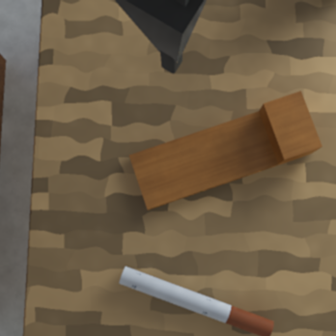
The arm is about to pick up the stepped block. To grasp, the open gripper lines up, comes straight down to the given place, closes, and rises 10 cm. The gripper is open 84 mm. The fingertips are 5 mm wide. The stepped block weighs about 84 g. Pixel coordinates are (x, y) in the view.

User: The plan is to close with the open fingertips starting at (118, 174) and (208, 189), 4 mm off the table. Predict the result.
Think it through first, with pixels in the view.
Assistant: Way in: a finger hits the stepped block at (210, 185).
Answer: A finger hits the stepped block on the way in.
